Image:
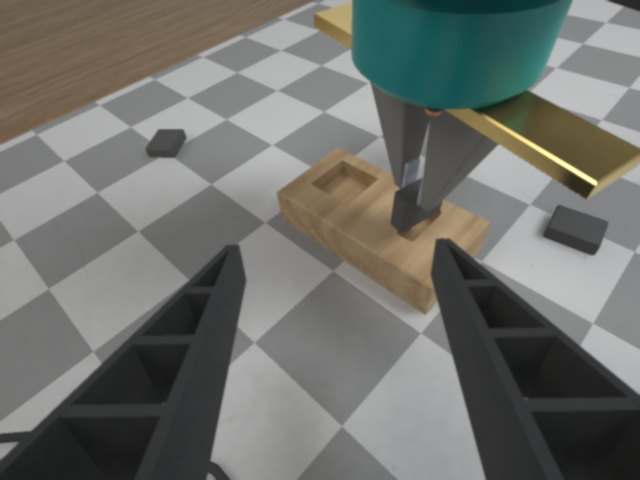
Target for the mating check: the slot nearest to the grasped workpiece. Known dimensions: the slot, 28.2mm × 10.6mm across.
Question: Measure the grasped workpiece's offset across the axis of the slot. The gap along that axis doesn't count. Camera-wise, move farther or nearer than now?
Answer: Farther
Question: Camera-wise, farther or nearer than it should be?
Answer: Nearer
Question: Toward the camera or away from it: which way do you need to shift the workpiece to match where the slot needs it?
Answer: Away
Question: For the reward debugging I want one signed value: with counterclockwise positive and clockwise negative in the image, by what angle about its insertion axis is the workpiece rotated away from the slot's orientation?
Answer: -14°
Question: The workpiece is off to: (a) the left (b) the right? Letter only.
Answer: a
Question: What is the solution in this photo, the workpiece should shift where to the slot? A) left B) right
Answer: B
